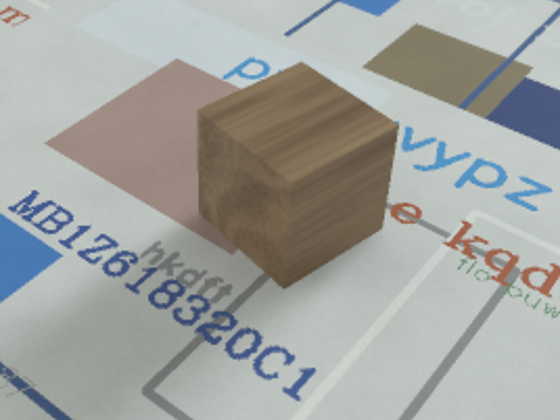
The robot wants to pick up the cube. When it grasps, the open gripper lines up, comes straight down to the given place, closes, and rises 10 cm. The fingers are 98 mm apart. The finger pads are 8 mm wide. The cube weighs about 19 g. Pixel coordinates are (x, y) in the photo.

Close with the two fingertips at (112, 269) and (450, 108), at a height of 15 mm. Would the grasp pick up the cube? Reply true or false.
true
